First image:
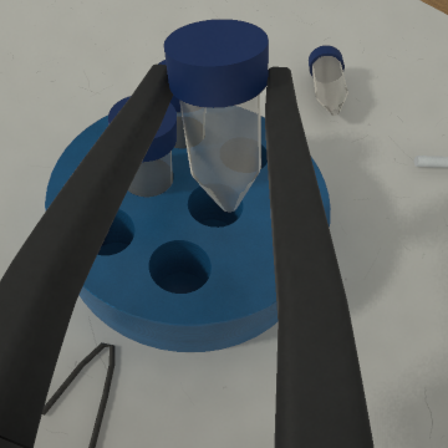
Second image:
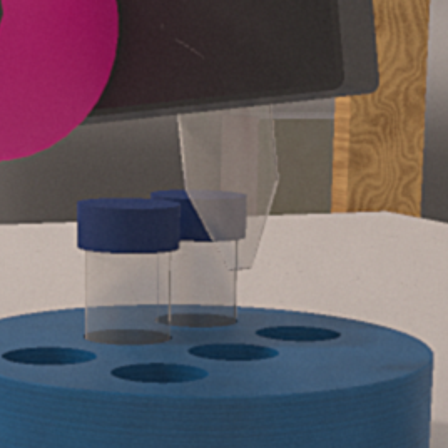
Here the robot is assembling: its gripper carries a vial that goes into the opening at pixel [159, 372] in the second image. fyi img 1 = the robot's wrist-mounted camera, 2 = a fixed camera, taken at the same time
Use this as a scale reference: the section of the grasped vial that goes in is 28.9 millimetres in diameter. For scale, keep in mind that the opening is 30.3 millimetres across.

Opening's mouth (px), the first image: x=180, y=266
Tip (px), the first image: x=229, y=205
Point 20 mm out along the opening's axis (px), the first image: x=178, y=245
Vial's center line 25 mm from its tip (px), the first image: x=225, y=166
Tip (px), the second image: x=240, y=269
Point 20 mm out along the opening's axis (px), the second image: x=160, y=308
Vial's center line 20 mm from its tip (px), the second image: x=233, y=204
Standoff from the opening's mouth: 31 mm
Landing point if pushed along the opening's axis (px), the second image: x=238, y=366
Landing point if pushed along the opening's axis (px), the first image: x=225, y=241

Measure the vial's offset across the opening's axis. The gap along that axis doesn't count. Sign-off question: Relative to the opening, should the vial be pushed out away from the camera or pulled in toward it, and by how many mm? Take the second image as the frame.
In toward the camera, 12 mm

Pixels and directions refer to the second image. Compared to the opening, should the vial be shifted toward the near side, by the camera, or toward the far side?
Toward the near side, 12 mm.

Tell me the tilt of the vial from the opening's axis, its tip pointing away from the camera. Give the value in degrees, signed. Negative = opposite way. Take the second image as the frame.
-5

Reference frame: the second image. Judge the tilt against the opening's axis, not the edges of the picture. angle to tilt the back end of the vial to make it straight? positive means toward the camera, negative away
+5°
